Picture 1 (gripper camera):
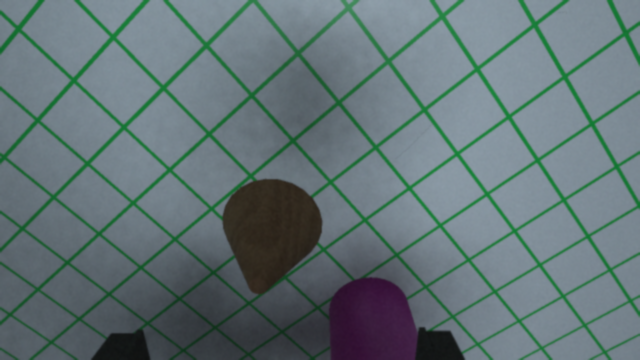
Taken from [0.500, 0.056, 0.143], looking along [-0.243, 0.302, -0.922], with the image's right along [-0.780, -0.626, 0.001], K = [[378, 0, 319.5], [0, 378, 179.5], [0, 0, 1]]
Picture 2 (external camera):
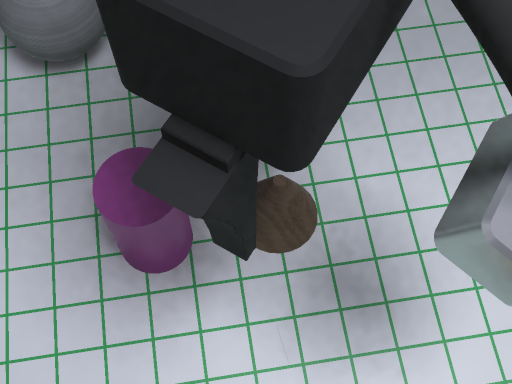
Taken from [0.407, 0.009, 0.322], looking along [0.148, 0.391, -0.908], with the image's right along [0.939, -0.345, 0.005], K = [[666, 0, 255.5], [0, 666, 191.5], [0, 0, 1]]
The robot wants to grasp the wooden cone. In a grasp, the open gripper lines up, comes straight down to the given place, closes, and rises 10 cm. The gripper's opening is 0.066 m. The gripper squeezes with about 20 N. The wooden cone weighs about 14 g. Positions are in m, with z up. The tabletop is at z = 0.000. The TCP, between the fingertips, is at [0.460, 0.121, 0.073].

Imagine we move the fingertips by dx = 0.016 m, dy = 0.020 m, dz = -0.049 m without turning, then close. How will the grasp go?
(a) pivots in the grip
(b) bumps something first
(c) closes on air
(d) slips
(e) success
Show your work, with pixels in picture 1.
Open fingertips: [139, 256] and [316, 255]
Their height above the table: 0.024 m
Way in: clear.
The fingers overlap it by 0.017 m from their tips.
Width at the pads: 0.021 m
Once gripped, the pads press on it about 25° from head-on.
Weight: about 14 g
Center of mass: [269, 239], 0.000 m horizontally from the middle of where it's gripped
The pads can hold that.
Answer: e
